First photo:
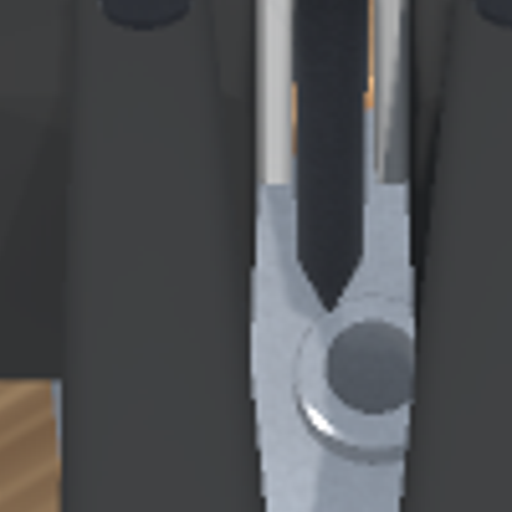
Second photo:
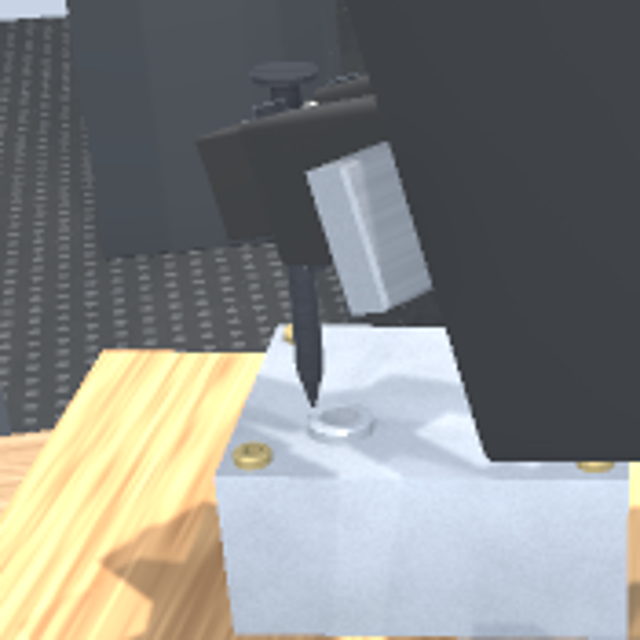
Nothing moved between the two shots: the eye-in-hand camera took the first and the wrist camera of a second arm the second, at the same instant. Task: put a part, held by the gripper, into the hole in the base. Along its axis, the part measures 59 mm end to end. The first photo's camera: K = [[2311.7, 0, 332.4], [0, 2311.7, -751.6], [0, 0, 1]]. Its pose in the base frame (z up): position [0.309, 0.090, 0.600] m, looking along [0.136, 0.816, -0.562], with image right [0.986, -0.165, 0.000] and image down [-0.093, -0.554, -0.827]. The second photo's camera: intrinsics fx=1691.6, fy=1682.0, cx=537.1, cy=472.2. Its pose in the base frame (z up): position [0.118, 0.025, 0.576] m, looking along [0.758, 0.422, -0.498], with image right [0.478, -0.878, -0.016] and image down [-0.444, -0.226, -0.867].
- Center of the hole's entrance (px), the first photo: (373, 366)
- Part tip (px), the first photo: (329, 308)
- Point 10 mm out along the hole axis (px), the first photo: (375, 286)
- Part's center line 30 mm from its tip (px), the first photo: (331, 45)
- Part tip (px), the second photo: (313, 406)
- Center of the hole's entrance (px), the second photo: (340, 416)
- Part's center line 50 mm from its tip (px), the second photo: (288, 124)
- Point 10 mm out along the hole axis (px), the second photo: (335, 364)
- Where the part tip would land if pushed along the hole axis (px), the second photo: (314, 418)
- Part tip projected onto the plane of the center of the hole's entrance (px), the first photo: (329, 326)
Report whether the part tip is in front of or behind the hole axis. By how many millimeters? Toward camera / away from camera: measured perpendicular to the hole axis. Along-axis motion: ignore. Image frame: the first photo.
Behind, 3.0 mm
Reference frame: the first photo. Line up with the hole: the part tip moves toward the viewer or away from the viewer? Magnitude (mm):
Toward, 3.0 mm
